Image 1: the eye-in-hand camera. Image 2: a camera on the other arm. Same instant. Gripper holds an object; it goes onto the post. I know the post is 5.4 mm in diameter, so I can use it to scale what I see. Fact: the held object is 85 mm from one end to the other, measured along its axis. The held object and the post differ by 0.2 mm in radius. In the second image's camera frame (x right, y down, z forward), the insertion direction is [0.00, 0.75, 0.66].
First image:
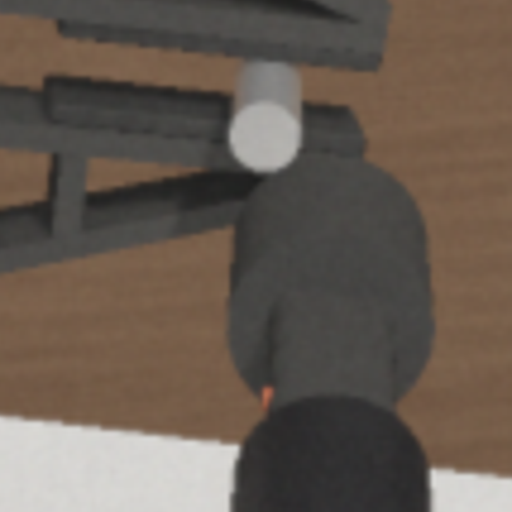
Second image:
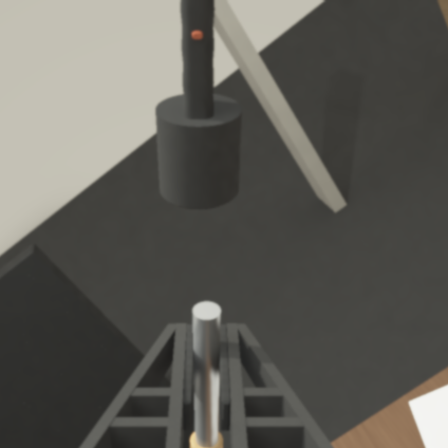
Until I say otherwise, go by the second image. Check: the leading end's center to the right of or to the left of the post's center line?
left
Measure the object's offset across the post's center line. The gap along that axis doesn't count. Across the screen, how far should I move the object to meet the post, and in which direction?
1 mm to the right
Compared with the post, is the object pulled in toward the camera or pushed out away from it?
Pushed out
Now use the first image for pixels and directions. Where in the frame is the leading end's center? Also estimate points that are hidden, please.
(330, 246)
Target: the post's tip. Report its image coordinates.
(265, 136)
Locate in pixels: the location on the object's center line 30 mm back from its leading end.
(331, 438)
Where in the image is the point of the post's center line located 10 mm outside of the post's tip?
(262, 184)
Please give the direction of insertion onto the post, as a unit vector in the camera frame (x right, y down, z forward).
[0.00, -0.54, 0.84]
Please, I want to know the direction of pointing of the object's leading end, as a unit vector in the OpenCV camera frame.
[0.00, -0.54, 0.84]
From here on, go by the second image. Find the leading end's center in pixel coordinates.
(199, 190)
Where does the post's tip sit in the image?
(206, 310)
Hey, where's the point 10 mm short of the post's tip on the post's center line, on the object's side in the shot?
(206, 268)
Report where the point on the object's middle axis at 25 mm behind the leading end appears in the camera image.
(197, 34)
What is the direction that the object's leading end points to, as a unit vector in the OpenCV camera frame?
[0.00, 0.75, 0.66]
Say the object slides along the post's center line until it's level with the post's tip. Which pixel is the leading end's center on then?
(200, 295)
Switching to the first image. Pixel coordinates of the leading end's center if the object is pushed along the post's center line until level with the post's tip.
(329, 131)
